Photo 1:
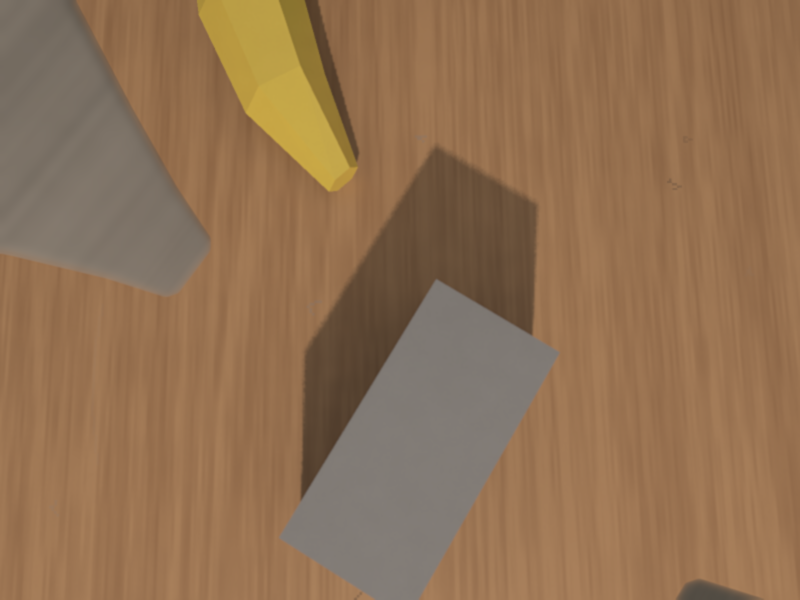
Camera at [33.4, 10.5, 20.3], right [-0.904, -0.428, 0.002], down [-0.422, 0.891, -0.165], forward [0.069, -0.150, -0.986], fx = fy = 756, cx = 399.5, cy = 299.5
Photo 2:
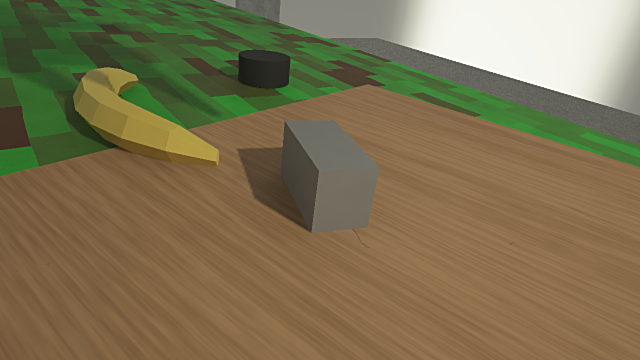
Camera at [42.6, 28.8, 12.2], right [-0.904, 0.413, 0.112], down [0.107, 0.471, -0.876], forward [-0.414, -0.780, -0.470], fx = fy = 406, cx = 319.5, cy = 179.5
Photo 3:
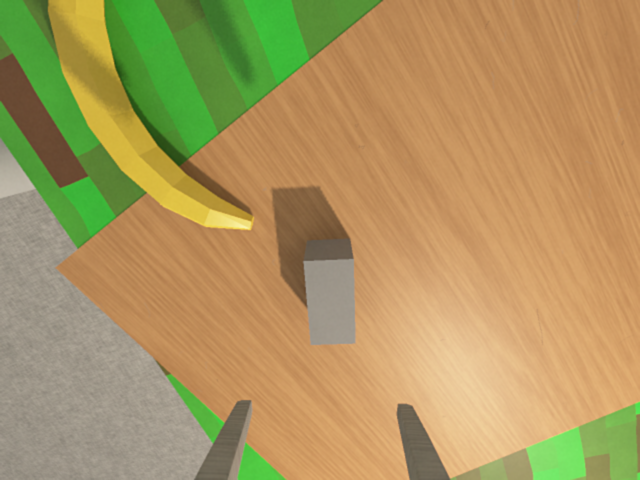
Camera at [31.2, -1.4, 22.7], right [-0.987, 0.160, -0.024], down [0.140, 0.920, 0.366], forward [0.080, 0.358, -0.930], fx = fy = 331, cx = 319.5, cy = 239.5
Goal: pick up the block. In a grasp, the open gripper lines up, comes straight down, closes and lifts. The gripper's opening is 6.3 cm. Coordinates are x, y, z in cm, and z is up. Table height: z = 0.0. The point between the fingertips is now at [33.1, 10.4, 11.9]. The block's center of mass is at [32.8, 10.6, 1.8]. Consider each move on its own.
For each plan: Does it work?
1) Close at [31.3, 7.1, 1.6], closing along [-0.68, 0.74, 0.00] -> No.
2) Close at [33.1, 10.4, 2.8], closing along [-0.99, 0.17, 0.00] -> Yes.
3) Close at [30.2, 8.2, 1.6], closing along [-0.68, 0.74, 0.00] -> No.
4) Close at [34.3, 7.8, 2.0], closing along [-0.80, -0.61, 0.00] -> No.
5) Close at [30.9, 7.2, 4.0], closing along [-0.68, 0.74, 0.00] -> No.
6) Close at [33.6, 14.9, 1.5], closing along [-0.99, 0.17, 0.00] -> No.
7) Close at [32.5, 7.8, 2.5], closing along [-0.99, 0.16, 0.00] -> Yes.
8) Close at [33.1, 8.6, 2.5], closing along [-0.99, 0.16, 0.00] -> Yes.
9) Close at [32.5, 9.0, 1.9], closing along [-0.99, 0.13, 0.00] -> Yes.
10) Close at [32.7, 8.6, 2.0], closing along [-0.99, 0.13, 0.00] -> Yes.
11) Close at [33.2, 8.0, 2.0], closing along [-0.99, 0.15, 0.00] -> Yes.
